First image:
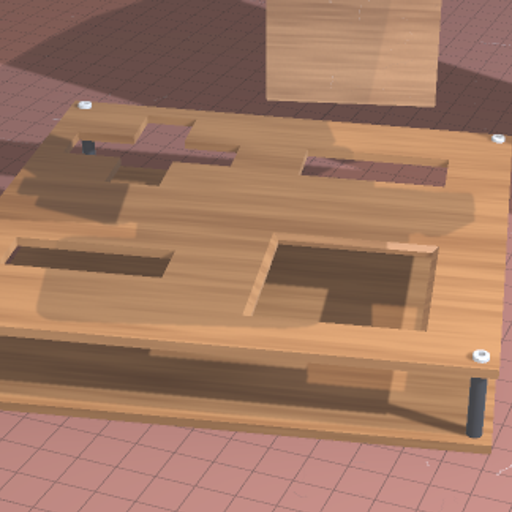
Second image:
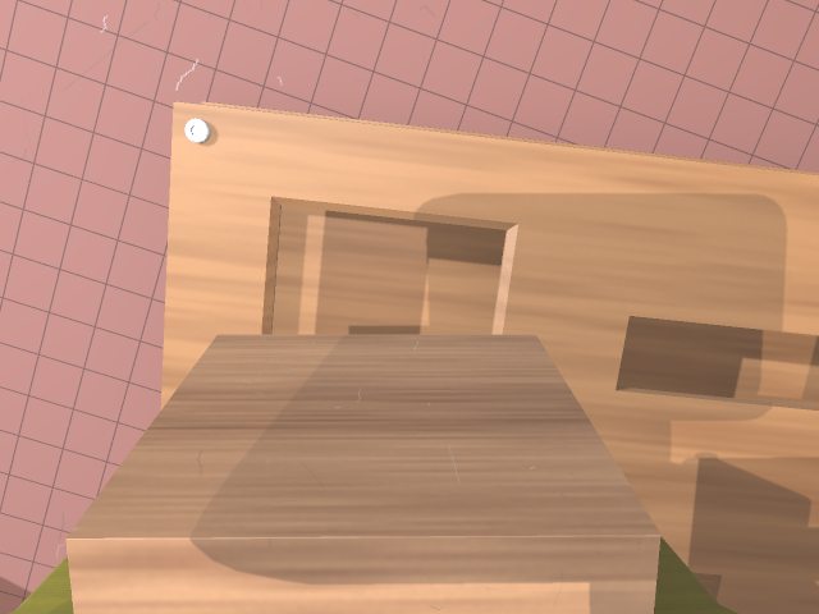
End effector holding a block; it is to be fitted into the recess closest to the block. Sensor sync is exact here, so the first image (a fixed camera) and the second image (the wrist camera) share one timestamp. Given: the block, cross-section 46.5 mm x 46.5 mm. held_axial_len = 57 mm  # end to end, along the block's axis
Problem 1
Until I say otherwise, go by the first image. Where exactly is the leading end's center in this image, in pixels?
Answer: [352, 73]

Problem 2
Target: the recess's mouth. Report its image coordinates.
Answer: [345, 279]

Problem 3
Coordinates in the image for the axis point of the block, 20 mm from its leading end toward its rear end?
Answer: [354, 6]

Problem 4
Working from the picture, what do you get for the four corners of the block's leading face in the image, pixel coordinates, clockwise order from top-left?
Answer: [276, 43], [429, 49], [434, 107], [266, 100]

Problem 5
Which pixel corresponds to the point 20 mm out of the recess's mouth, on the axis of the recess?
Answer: [347, 221]

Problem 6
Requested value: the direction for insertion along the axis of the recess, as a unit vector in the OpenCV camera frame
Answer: [-0.05, 0.84, 0.54]

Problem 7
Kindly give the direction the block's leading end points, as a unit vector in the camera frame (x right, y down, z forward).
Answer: [-0.05, 0.84, 0.54]

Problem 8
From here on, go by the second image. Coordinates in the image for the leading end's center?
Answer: [378, 479]

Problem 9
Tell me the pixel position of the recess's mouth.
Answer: [382, 328]

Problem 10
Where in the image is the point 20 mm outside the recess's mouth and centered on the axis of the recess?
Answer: [381, 355]

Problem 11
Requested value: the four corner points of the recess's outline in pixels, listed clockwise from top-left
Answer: [279, 206], [508, 231], [478, 442], [263, 421]

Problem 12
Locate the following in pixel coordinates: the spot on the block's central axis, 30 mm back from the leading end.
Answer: [374, 595]

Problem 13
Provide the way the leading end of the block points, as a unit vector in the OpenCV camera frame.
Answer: [-0.02, -0.25, 0.97]

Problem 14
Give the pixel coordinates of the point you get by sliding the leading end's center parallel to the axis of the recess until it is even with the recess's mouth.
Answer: [382, 352]

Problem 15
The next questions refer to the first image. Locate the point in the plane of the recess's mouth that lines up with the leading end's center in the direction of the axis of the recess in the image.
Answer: [346, 270]

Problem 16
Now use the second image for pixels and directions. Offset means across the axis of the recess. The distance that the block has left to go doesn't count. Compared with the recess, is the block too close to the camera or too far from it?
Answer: Too far

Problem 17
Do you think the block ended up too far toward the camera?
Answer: No

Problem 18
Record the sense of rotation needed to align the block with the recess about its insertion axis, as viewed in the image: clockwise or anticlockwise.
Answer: clockwise

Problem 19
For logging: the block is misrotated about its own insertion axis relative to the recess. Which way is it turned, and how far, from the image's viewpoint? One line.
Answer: counterclockwise 6.1 degrees

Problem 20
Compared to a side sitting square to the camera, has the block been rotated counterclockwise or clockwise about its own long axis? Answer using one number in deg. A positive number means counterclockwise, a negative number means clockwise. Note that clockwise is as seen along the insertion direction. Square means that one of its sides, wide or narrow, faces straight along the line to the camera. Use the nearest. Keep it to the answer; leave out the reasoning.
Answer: +1.9

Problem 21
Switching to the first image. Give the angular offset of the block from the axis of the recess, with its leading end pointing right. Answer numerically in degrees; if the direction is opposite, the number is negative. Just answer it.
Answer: 0.0
